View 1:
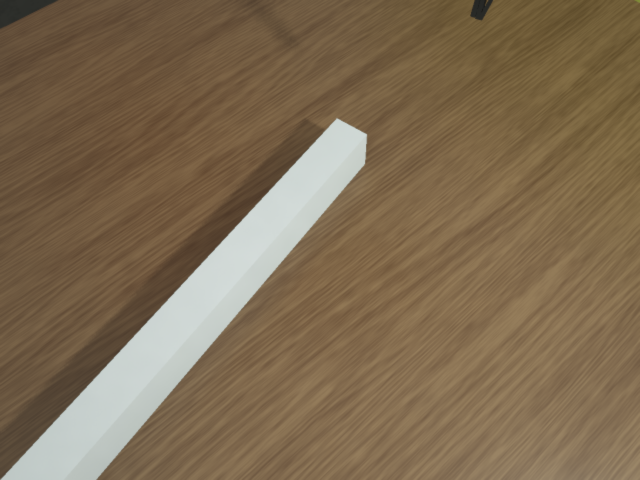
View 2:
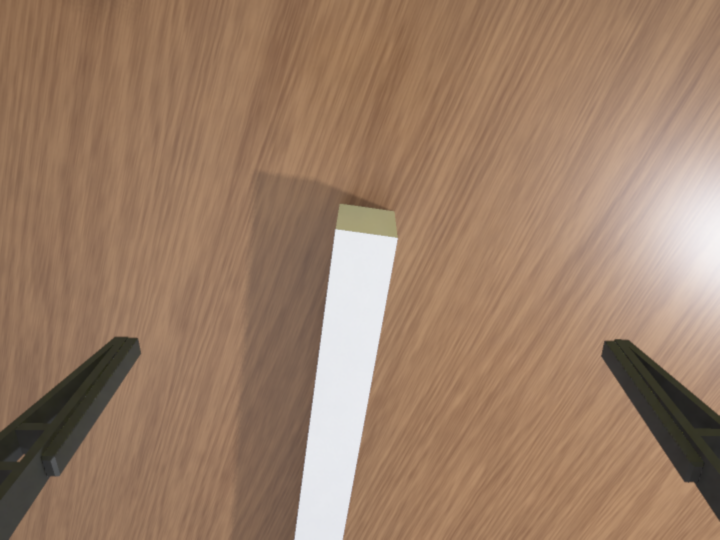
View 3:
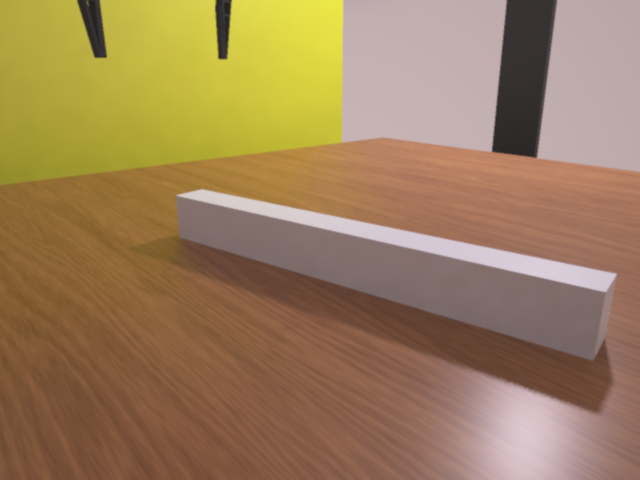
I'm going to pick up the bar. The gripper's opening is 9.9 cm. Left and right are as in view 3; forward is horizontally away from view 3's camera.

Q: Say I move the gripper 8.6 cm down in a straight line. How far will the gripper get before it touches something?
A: All the way
